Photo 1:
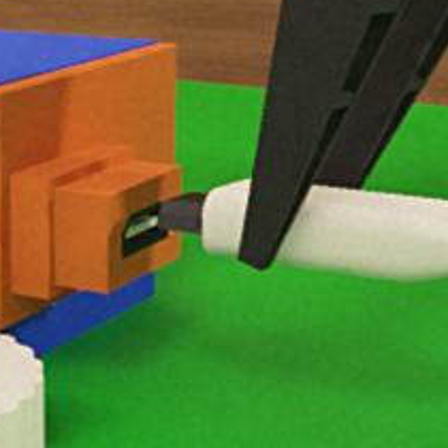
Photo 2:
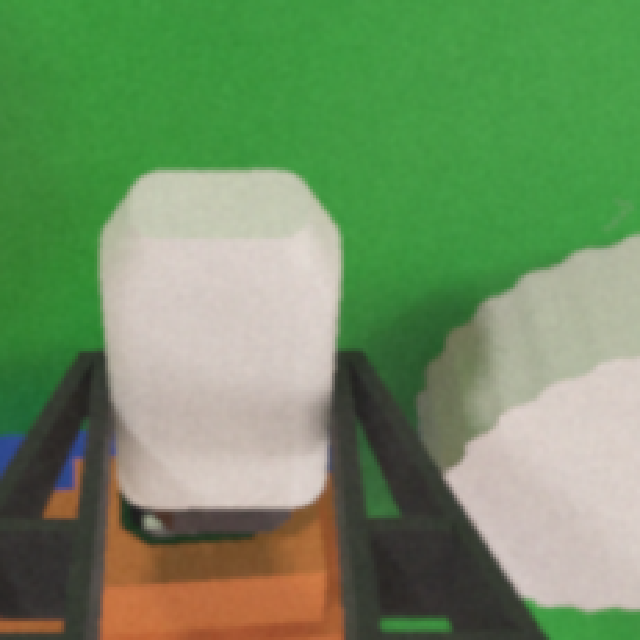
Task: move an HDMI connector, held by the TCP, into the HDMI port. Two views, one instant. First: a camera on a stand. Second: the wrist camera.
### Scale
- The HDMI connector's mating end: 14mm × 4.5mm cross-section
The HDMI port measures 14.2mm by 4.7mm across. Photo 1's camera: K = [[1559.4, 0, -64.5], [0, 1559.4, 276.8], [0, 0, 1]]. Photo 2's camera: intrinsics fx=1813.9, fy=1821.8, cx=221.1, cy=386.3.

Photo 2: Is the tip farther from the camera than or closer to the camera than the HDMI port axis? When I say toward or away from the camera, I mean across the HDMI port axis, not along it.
closer
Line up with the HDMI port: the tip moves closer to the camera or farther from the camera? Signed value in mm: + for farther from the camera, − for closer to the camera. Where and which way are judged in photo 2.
5
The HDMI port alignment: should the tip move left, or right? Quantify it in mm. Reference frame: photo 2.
3 mm left
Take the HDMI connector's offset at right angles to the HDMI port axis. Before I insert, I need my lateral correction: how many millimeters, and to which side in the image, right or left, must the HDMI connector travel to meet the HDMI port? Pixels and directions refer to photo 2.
3 mm, left
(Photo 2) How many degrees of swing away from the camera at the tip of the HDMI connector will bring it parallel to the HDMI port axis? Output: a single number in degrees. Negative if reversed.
-0.1
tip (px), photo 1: (177, 208)
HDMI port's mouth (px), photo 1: (145, 227)
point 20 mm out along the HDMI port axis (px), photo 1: (256, 243)
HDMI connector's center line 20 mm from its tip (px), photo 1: (292, 223)
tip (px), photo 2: (222, 515)
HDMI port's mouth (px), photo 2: (197, 514)
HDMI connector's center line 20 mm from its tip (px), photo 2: (221, 400)
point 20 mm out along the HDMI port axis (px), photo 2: (194, 404)
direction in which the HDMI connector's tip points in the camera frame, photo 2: [0.00, 0.59, 0.81]
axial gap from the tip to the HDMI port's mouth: 7 mm
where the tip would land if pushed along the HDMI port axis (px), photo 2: (222, 550)
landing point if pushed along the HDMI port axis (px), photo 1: (139, 203)
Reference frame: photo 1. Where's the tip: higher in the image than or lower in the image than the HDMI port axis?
higher
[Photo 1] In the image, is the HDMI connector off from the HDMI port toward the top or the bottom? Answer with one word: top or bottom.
top
